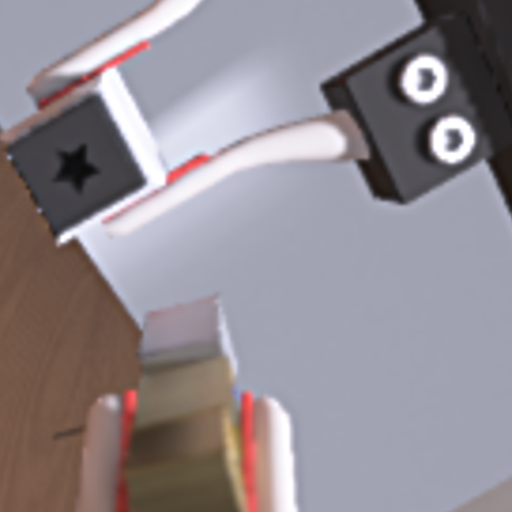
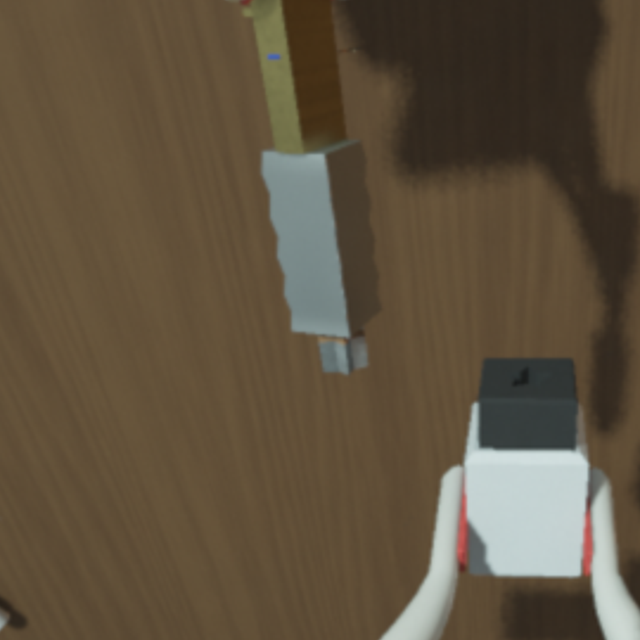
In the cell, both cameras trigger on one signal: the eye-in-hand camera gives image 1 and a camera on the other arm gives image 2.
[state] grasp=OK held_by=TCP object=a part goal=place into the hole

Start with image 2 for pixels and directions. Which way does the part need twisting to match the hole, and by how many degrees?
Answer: Counterclockwise, 14°

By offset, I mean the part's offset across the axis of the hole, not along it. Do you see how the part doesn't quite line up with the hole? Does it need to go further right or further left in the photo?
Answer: It needs to go further right.

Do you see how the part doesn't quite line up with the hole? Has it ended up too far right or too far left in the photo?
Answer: It's ended up too far left.

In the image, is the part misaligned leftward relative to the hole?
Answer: Yes
